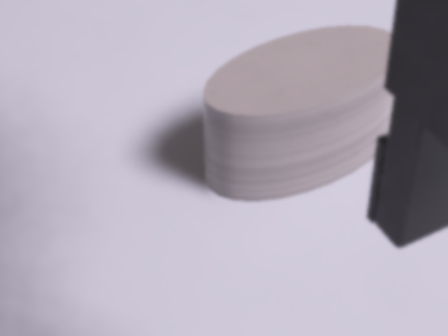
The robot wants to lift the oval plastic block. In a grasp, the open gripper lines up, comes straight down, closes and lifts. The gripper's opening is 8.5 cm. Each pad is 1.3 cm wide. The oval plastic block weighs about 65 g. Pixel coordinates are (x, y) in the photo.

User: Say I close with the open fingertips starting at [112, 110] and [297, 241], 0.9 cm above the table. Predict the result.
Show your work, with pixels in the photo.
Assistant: Way in: clear.
The fingers overlap it by 2.8 cm from their tips.
They only catch its edge, so the first finger pushes it aside.
Answer: A finger catches its edge, and pushes it aside.
